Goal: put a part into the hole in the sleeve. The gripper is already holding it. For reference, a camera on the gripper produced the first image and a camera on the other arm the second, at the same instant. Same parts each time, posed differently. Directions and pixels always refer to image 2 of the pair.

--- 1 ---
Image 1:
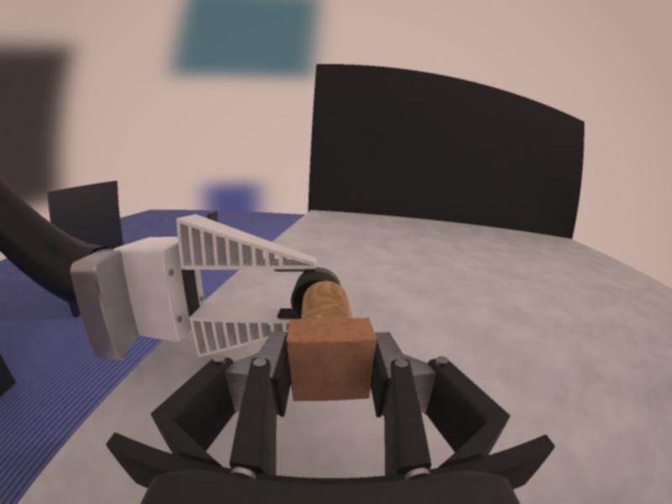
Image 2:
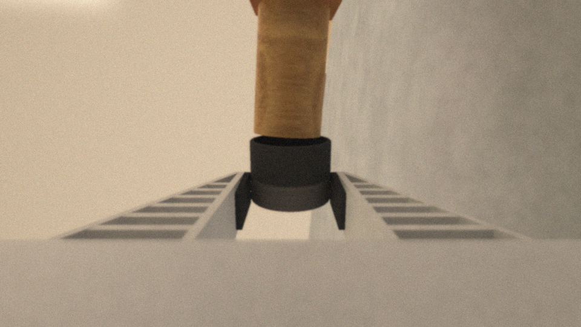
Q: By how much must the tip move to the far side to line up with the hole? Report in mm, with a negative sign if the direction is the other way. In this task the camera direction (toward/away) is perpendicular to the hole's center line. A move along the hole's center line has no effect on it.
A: -5.6

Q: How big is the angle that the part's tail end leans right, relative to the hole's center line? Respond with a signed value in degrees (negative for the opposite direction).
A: 3
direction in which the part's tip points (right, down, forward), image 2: [-0.06, 0.98, 0.19]
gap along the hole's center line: 1.3 mm

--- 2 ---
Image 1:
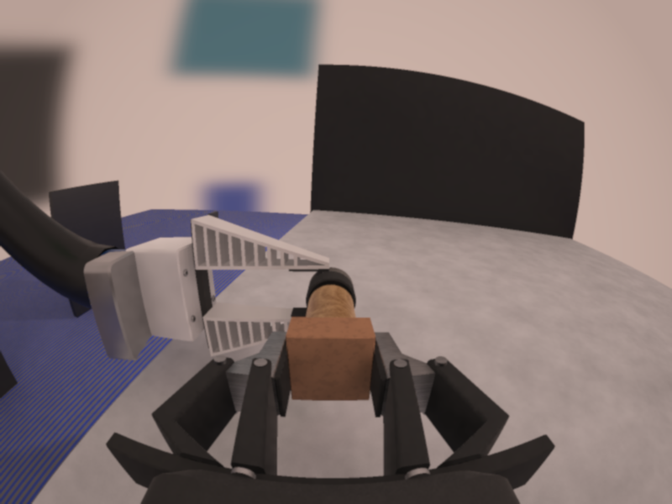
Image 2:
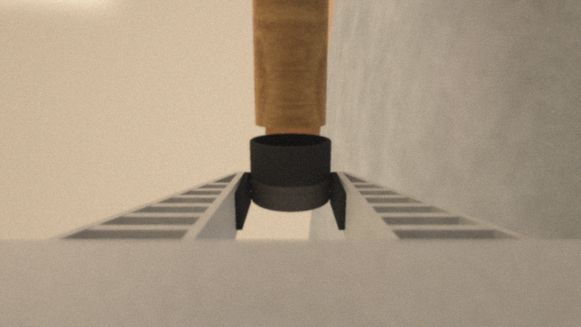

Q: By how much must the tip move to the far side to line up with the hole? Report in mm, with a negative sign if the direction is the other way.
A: 0.0

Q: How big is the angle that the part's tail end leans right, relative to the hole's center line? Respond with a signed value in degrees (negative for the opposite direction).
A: 0
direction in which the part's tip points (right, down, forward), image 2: [0.00, 0.97, 0.24]
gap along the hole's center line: 6.1 mm
